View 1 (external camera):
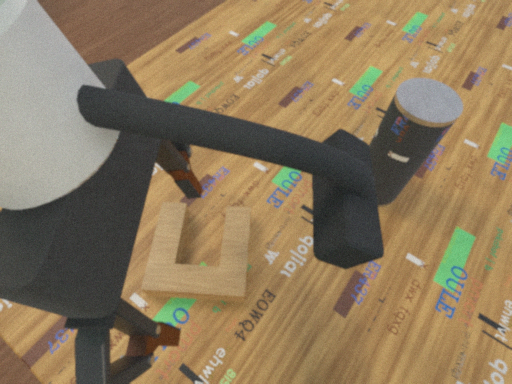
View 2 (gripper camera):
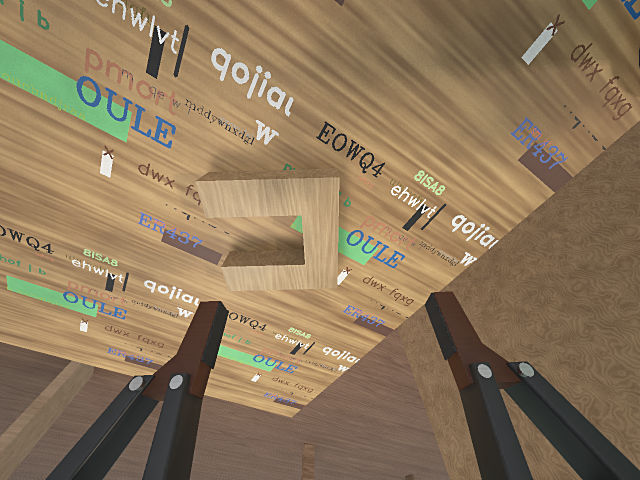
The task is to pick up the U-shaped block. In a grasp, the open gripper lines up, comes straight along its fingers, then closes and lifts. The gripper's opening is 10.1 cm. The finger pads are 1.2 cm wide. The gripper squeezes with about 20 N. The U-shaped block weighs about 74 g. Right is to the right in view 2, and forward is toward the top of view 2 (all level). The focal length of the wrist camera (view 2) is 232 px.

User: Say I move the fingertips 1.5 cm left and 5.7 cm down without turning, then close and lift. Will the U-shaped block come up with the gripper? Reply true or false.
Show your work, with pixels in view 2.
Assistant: Open fingertips: (231, 245) and (373, 238)
Their height above the table: 2.6 cm
Way in: clear.
Between the pads: nothing. They close 0.3 cm short of it.
Answer: false
